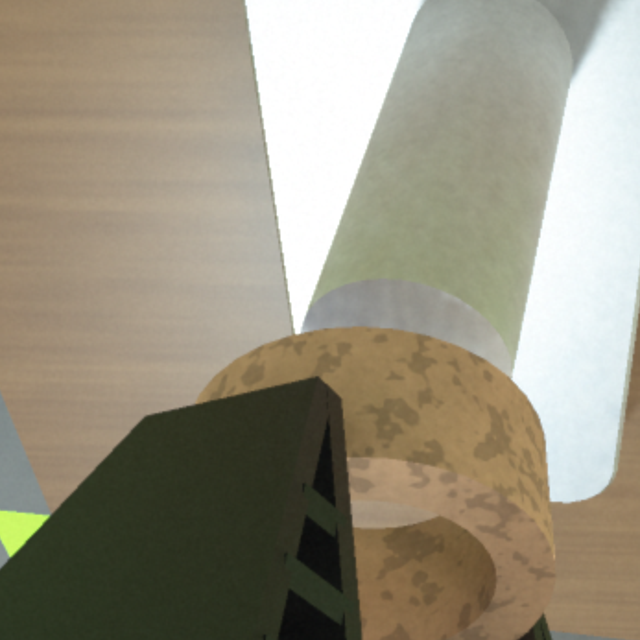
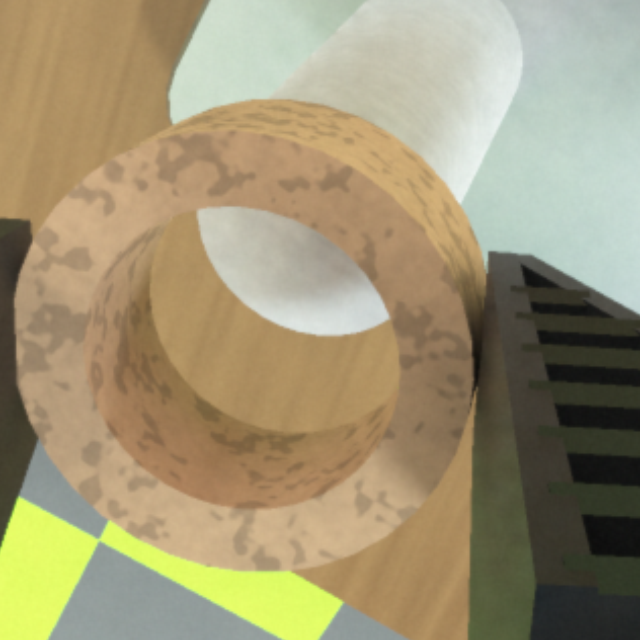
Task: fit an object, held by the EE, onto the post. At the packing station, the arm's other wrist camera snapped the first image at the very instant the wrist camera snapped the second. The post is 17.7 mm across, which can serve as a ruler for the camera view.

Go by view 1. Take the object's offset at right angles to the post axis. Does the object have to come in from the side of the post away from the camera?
Yes
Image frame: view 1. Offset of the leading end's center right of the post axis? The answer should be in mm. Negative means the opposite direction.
-1
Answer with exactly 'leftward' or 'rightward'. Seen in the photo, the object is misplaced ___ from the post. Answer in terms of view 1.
leftward
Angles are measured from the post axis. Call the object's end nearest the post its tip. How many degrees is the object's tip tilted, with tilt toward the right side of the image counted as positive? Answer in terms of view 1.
-10°
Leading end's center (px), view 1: (370, 453)
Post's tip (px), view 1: (406, 361)
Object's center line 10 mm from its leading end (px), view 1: (366, 555)
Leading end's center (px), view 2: (287, 303)
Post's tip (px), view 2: (314, 227)
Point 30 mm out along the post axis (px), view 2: (161, 440)
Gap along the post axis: 9 mm
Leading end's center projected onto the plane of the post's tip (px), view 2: (324, 248)
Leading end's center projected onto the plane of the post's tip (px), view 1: (394, 371)
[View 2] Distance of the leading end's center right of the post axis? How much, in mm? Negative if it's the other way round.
1
